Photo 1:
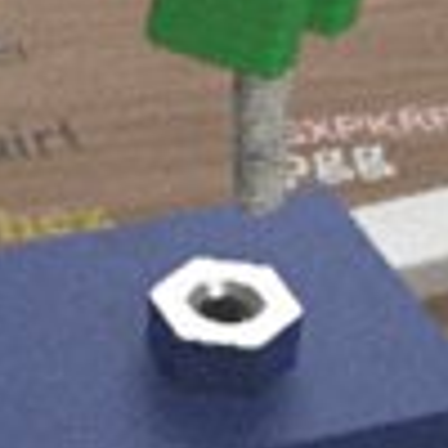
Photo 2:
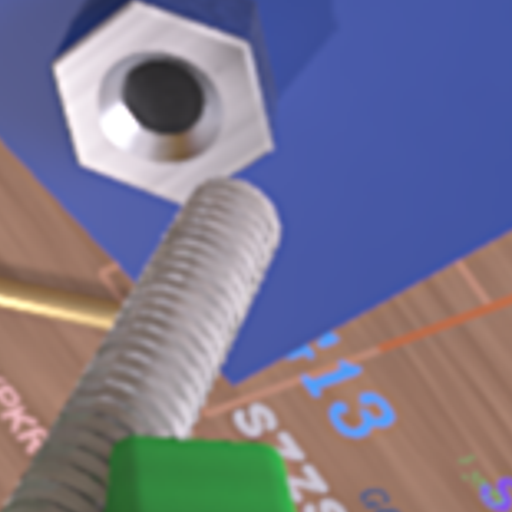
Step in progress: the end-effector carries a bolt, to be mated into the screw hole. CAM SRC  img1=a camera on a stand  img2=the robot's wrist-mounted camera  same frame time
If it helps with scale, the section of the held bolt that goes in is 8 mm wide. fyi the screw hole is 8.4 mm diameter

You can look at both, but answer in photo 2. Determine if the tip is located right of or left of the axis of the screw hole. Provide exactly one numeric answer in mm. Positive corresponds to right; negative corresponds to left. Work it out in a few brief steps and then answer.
Tip at (233, 216), screw hole at (159, 108)
Gap along the axis ≈ 13.7 mm
Pushed straight in, it lands at (246, 127)
Its miss has a component of 89.2 px right
Scale that way ≈ 10.78 px/mm
Offset = 89.2 / 10.78 = 8.3 mm
Final answer: 8.3
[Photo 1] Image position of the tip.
(258, 196)
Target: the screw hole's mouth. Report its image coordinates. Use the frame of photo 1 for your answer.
(226, 302)
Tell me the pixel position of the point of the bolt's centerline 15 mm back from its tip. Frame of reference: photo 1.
(259, 122)
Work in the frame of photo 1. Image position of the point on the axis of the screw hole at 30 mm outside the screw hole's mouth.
(242, 129)
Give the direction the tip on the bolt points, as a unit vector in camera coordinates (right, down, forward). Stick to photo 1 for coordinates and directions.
[0.04, 0.65, 0.76]
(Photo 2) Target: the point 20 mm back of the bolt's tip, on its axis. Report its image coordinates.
(147, 380)
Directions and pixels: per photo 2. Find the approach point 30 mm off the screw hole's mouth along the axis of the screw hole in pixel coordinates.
(99, 326)
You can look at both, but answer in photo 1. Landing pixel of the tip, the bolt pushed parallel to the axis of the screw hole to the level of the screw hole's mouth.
(250, 273)
